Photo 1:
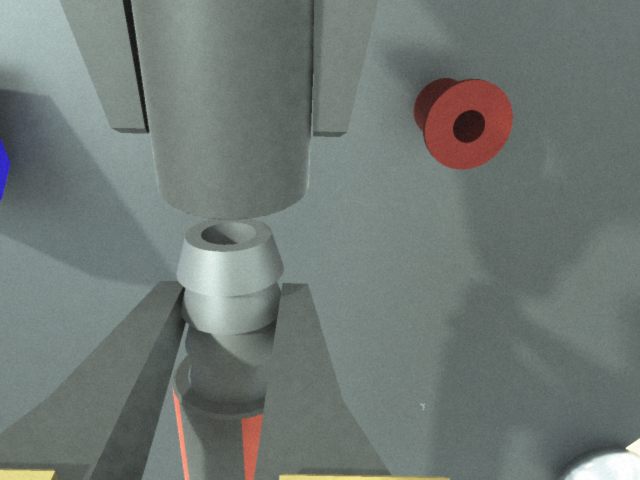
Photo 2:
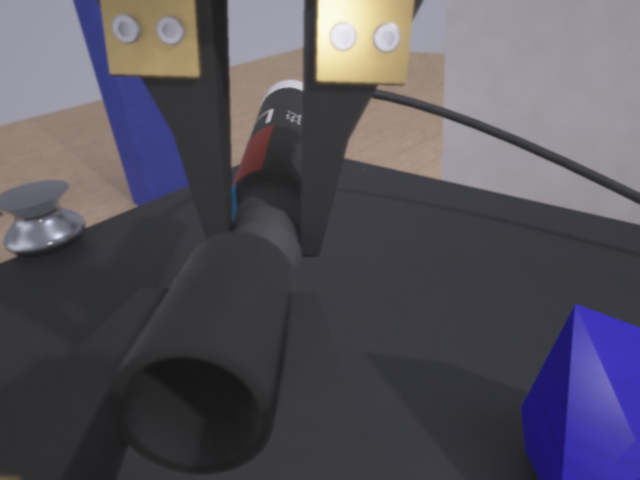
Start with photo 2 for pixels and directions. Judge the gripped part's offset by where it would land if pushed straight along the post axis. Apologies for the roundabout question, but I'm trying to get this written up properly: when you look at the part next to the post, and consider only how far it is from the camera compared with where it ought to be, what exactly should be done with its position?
Move it farther from the camera
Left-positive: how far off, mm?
3.3 mm
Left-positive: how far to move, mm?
-3.3 mm
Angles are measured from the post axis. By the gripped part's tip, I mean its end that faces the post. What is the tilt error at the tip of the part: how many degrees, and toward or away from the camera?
7° away from the camera
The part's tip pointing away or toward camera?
away
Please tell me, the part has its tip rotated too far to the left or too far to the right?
Too far to the right.
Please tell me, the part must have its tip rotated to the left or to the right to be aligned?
To the left.
